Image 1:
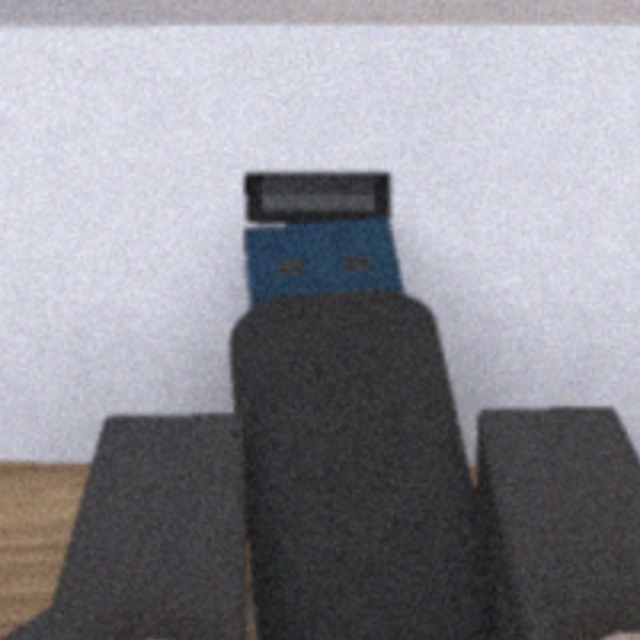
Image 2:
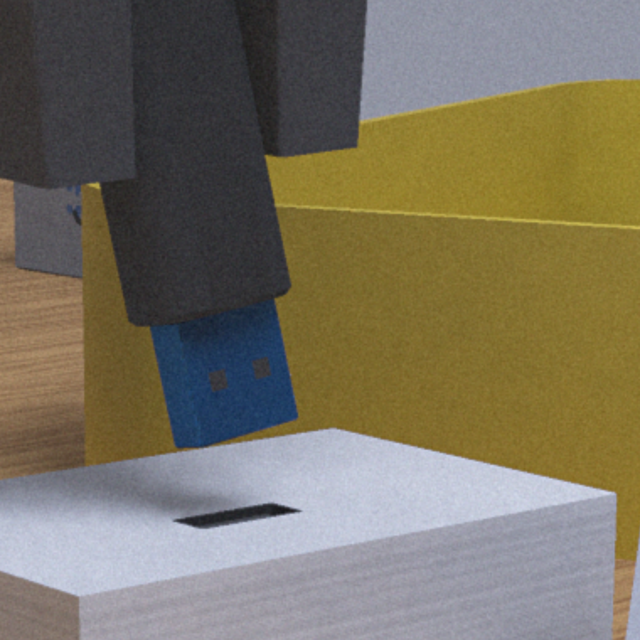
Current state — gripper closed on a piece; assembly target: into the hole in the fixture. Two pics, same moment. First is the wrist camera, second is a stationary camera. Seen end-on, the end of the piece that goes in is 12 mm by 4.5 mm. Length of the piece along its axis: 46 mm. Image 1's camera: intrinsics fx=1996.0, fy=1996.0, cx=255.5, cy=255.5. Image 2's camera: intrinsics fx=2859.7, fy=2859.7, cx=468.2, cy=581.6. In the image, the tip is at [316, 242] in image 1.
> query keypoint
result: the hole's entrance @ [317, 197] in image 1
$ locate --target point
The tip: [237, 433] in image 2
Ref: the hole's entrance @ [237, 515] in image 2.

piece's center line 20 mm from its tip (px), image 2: [194, 225]

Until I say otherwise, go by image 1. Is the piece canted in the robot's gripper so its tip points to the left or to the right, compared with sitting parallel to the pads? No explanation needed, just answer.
left
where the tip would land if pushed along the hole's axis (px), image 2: [237, 515]

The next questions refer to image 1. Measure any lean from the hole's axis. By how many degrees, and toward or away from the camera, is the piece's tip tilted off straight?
10 degrees, toward the camera.

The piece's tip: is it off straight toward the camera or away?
Toward, by 10°.
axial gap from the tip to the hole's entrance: 8.0 mm
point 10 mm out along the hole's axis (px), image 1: [316, 255]
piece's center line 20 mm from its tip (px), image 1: [344, 411]
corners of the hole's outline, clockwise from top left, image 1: [243, 170], [392, 171], [391, 224], [244, 223]
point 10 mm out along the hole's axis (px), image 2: [237, 412]
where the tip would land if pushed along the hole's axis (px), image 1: [318, 197]
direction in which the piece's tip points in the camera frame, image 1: [-0.08, -0.63, 0.77]
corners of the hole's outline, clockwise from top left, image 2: [169, 520], [272, 502], [305, 511], [202, 529]

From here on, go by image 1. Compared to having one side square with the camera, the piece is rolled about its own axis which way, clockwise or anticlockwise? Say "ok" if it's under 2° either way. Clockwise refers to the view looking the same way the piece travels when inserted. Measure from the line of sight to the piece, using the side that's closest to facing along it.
clockwise
